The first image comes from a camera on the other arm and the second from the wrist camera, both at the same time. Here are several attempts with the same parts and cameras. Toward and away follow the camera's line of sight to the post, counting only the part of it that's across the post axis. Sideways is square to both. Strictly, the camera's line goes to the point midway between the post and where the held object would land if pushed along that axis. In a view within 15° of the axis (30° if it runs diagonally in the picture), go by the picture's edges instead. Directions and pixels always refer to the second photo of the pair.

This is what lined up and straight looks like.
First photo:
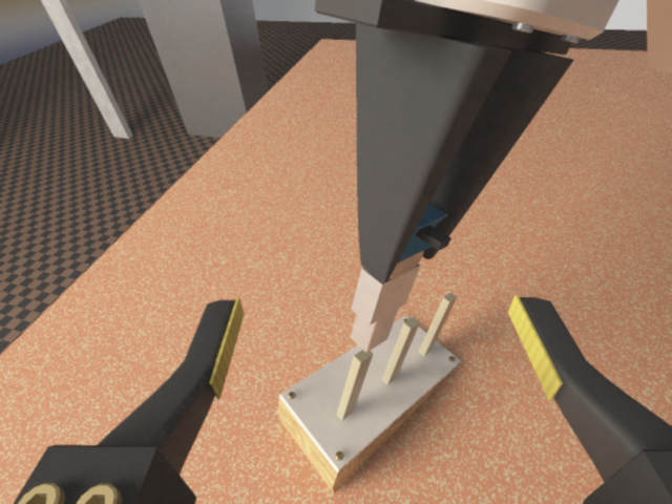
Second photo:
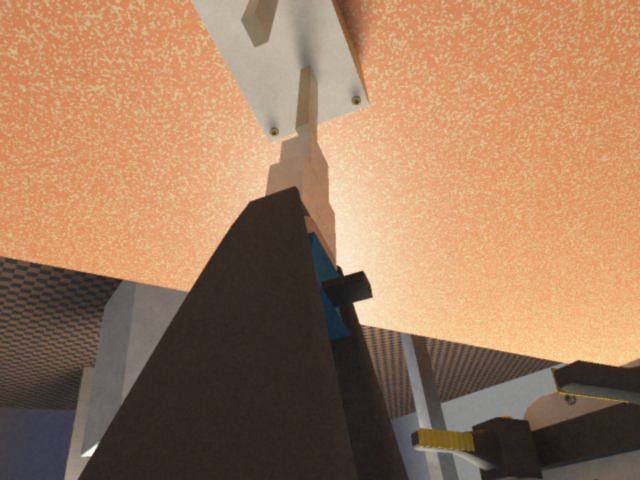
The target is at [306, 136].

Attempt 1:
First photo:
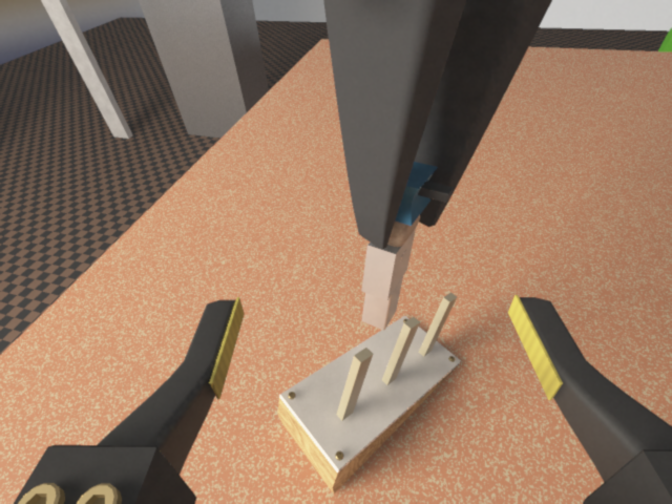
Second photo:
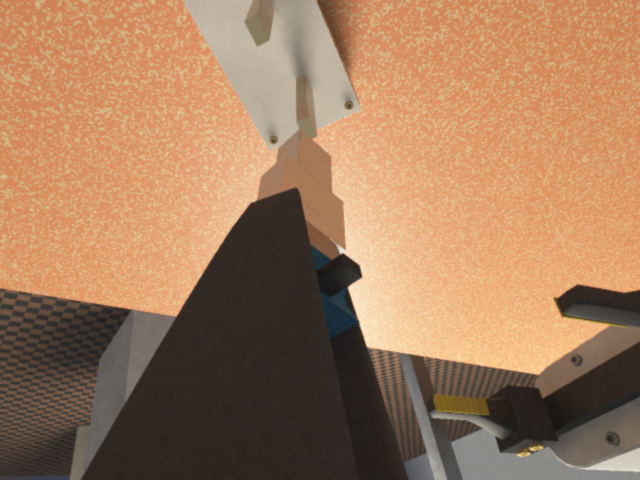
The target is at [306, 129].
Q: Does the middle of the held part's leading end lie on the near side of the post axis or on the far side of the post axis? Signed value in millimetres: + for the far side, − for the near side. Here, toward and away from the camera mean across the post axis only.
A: -3

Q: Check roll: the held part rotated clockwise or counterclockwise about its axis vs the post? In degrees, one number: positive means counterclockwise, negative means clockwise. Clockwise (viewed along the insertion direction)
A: 20

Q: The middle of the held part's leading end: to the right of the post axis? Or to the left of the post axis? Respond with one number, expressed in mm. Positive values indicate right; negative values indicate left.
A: -1

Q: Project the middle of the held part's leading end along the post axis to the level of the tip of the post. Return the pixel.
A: [303, 123]

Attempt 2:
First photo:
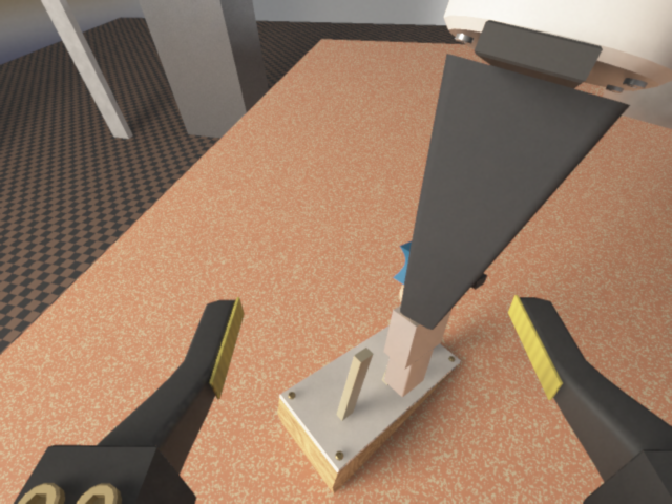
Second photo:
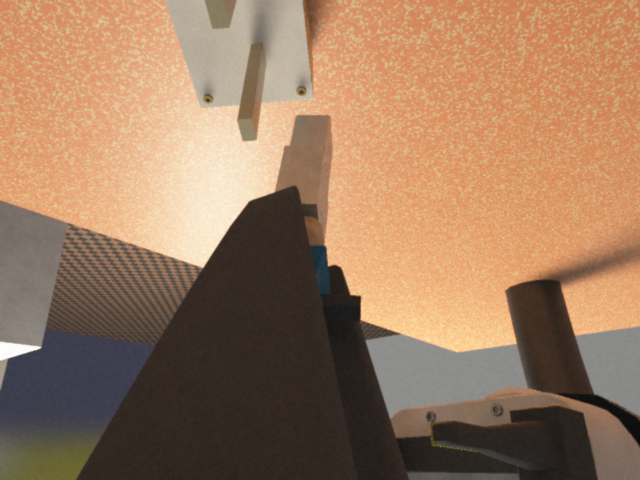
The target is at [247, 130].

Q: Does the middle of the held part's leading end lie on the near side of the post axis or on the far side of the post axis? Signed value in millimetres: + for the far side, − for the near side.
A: -6

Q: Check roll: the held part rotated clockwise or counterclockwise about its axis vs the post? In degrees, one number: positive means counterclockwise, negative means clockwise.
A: -1

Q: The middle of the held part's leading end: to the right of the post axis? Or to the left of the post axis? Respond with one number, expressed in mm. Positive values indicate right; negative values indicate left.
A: 26

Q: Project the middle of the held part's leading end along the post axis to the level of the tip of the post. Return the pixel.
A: [314, 123]

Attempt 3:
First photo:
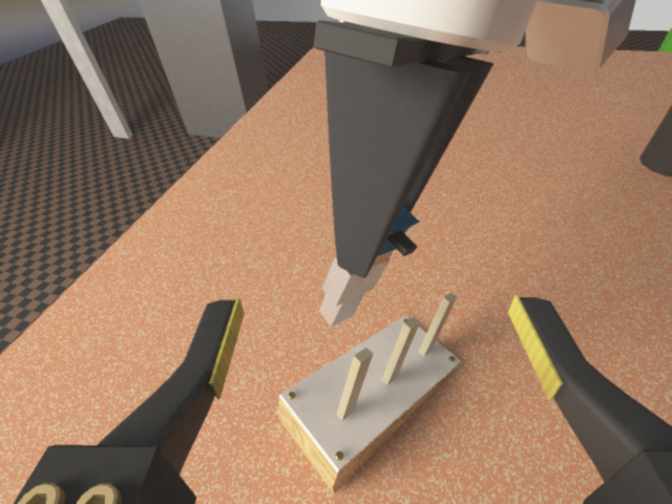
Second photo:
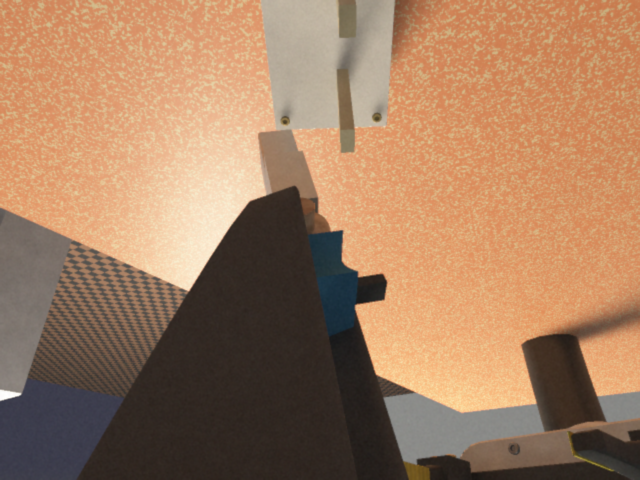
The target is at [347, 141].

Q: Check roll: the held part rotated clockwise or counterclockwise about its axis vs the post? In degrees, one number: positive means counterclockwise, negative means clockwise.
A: -3

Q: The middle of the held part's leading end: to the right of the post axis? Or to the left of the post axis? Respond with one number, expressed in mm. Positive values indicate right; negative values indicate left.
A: -27

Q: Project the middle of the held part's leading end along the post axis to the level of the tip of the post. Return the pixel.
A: [277, 140]

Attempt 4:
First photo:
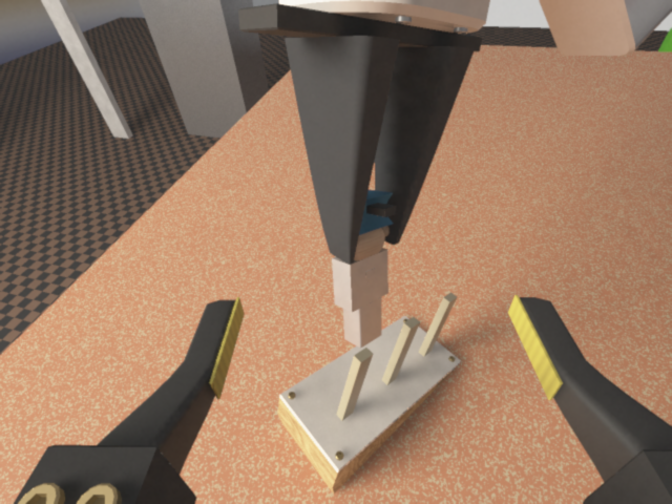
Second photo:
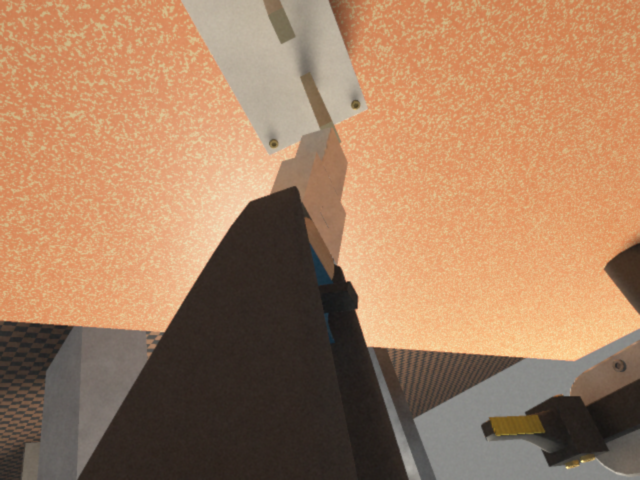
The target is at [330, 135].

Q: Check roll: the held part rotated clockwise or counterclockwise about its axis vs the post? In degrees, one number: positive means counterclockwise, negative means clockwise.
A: 0

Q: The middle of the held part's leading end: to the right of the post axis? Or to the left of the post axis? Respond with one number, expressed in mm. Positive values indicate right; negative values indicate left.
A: -4

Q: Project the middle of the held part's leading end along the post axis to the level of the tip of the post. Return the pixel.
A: [320, 137]
